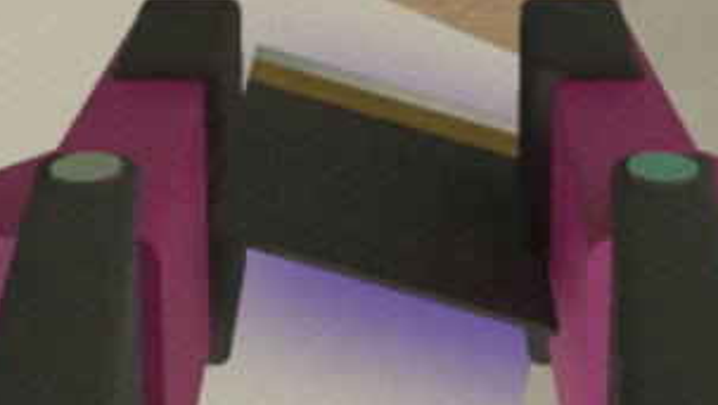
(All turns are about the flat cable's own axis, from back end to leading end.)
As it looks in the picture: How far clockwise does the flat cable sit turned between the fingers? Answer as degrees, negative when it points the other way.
+17
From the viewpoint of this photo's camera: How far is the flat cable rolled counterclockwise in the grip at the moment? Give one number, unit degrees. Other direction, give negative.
-17
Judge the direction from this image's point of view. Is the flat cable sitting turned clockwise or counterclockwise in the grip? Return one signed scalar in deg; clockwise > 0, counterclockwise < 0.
+17
